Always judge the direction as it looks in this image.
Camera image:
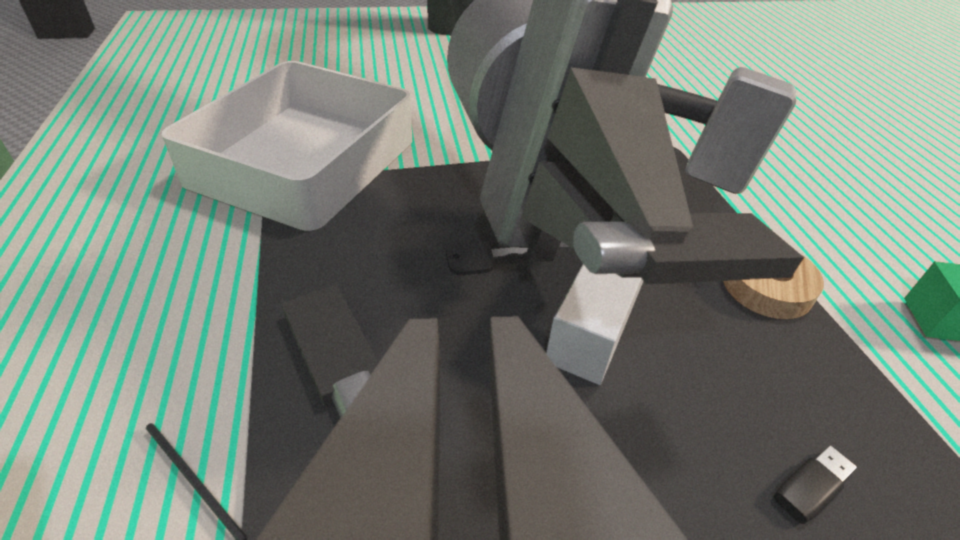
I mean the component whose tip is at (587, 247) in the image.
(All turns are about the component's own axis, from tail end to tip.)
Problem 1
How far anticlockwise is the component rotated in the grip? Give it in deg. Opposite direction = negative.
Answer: 4.5

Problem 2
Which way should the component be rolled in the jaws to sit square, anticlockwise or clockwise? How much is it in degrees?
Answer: 4.5° clockwise
